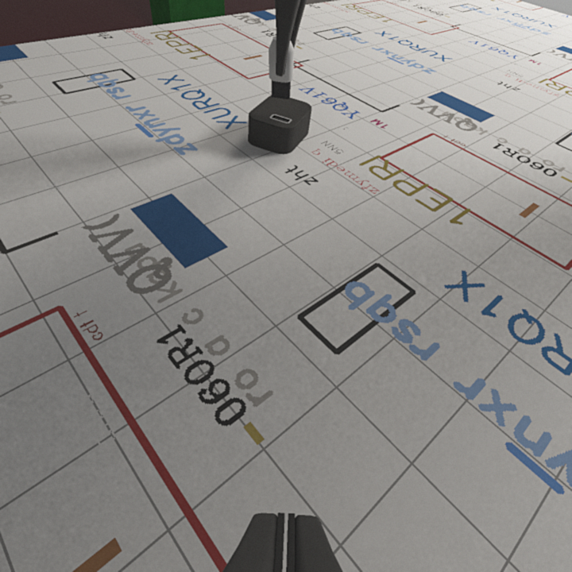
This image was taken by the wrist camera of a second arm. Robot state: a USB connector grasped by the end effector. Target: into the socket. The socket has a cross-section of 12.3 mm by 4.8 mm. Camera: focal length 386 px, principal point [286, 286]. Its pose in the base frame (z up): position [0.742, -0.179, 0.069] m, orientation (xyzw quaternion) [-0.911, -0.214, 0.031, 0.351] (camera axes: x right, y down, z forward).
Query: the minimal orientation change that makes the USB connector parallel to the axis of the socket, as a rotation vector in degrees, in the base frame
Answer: [-6, 2, 0]
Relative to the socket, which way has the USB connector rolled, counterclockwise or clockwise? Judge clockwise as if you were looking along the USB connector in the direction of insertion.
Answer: Counterclockwise
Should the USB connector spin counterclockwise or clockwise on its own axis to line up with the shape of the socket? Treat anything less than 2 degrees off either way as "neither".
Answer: Clockwise
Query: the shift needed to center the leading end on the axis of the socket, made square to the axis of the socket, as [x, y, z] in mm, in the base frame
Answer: [4.2, -6.8, 0.0]
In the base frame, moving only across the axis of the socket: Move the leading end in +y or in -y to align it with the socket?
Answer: -y
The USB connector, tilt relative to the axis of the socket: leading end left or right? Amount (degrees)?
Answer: Right, 4.1 degrees
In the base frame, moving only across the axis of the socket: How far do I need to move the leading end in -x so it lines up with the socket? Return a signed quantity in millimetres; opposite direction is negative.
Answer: -4
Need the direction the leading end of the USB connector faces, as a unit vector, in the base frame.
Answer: [0.03, 0.10, -0.99]
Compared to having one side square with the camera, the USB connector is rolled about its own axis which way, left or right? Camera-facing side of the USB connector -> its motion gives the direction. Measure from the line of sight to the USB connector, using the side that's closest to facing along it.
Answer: Left
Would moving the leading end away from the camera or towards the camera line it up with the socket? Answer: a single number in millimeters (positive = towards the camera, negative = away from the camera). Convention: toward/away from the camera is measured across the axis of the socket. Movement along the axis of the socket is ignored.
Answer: 8
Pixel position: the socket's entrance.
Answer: [280, 118]
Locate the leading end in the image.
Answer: [280, 96]
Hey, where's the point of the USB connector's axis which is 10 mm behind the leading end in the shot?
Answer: [281, 81]
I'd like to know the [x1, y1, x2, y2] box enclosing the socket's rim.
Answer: [271, 114, 290, 122]
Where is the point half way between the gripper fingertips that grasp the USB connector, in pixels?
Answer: [283, 70]
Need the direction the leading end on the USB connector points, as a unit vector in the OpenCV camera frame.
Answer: [-0.02, 0.59, 0.80]
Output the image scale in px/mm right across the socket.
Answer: 1.5
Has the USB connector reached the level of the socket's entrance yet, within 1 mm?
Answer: No
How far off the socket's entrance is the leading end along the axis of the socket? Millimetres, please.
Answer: 11 mm
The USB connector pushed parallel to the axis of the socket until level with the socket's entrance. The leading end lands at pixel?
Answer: [279, 113]
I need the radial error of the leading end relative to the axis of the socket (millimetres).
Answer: 8 mm
